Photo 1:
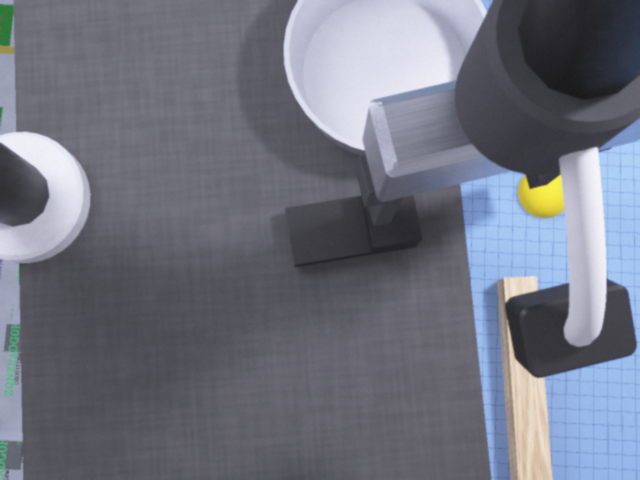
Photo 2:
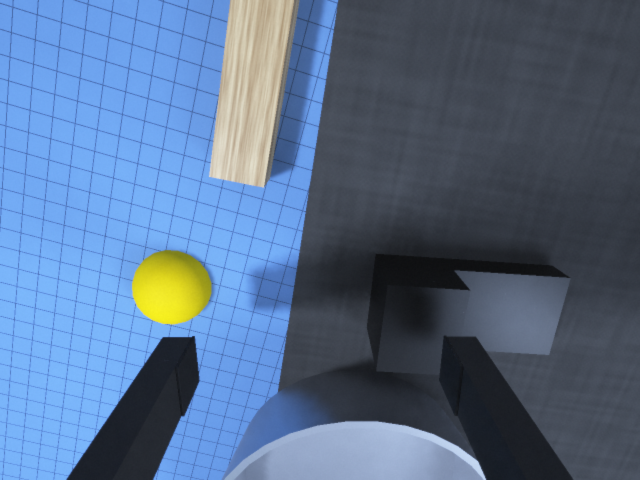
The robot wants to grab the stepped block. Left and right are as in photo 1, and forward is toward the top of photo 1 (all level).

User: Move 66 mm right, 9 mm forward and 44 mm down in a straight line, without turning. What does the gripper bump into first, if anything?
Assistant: The stepped block
